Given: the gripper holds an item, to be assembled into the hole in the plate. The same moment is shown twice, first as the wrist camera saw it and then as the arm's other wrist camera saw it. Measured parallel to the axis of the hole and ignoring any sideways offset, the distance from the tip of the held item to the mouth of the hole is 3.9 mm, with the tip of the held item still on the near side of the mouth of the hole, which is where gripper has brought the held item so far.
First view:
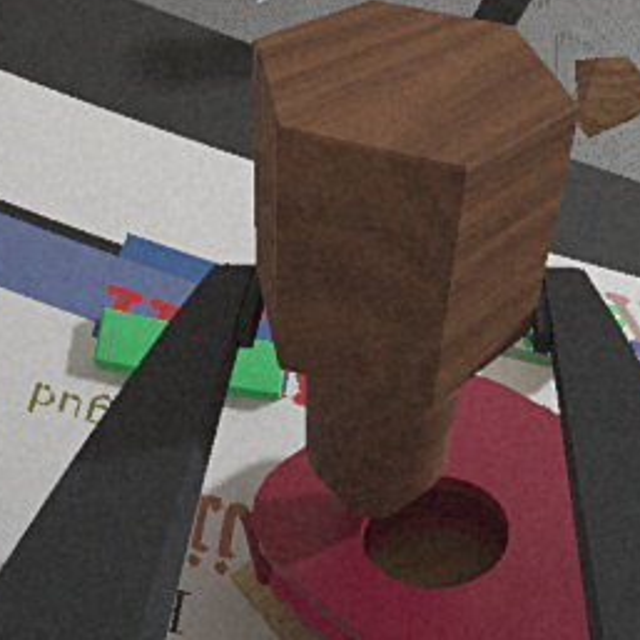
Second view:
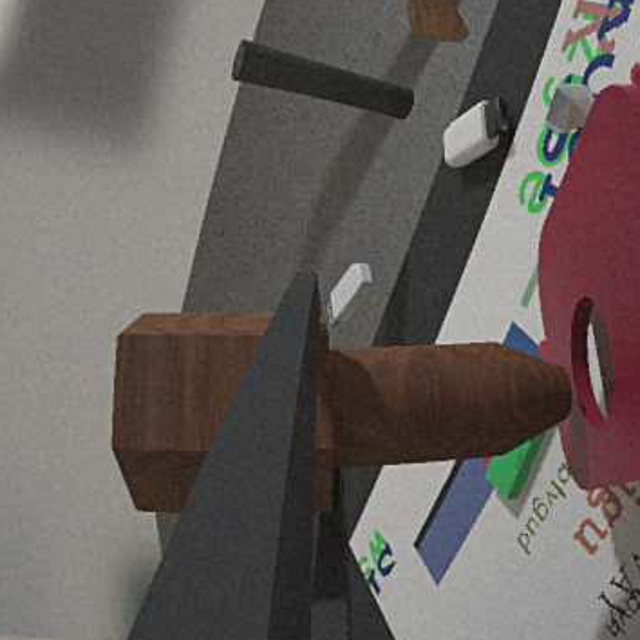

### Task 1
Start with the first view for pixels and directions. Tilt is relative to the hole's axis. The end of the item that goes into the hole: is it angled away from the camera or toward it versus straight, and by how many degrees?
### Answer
Away from the camera, 6°

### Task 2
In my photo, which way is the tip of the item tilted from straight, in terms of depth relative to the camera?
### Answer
Away from the camera

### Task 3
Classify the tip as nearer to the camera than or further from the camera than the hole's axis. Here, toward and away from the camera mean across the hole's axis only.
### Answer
further

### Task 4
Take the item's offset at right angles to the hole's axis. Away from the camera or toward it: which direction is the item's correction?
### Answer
Toward the camera.

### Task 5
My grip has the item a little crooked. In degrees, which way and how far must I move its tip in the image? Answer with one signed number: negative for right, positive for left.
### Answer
-6°

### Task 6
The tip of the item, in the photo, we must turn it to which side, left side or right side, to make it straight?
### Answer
right
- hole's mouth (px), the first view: (435, 529)
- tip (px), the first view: (373, 492)
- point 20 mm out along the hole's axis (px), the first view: (433, 464)
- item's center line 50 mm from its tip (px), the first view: (387, 320)
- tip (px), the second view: (561, 392)
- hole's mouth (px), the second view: (590, 363)
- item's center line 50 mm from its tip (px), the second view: (346, 407)
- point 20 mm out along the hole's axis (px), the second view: (500, 373)
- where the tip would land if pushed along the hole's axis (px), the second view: (576, 390)
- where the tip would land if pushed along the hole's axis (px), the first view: (374, 504)
